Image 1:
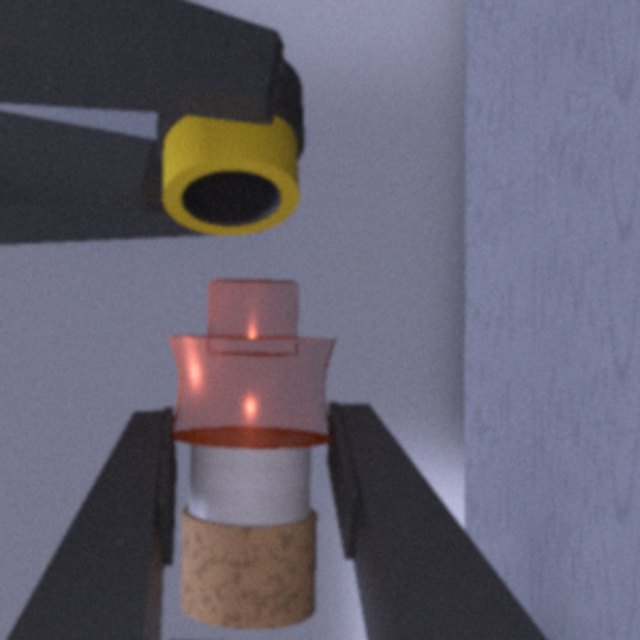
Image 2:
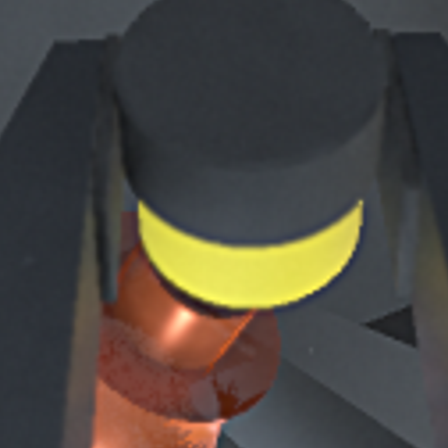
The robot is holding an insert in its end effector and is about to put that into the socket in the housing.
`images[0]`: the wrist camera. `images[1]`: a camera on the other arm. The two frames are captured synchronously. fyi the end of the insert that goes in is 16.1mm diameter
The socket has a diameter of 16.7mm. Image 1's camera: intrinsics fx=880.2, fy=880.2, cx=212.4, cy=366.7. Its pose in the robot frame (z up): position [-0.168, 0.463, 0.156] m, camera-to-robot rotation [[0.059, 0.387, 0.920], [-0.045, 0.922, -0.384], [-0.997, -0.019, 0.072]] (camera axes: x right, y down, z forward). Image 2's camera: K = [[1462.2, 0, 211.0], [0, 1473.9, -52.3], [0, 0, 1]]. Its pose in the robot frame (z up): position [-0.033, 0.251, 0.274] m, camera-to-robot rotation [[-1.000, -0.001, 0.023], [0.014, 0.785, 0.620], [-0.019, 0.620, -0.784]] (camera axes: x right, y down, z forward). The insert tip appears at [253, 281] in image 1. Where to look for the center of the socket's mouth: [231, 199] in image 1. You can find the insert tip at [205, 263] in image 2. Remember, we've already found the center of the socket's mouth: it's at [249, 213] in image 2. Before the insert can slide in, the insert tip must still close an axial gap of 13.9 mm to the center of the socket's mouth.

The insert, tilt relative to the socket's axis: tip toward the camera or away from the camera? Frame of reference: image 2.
away
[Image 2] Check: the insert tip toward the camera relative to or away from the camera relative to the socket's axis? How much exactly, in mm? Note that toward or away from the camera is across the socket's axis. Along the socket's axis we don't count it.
away, 3.8 mm
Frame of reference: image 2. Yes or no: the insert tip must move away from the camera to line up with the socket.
no
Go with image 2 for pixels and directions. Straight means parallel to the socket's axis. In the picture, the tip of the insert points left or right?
right
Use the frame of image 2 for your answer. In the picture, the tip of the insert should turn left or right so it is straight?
left
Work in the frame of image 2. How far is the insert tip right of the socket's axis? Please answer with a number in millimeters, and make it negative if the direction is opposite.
-5.1
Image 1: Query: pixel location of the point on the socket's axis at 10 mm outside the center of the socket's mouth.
[231, 248]
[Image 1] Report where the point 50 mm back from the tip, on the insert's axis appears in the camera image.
[248, 556]
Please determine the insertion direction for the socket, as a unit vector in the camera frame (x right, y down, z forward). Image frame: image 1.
[0.00, -0.92, 0.39]
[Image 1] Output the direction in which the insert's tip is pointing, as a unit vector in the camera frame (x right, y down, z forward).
[0.02, -1.00, -0.06]
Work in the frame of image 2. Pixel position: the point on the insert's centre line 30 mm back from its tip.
[109, 398]
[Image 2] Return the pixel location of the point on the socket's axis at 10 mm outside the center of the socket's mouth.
[249, 269]
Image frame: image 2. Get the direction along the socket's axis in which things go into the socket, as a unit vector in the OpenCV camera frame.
[-0.01, -0.75, -0.66]
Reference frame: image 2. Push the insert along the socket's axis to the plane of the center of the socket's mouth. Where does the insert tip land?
[203, 187]
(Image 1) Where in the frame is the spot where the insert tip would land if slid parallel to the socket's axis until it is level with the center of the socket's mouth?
[252, 214]
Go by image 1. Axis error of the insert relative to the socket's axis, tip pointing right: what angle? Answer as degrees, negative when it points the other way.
+2
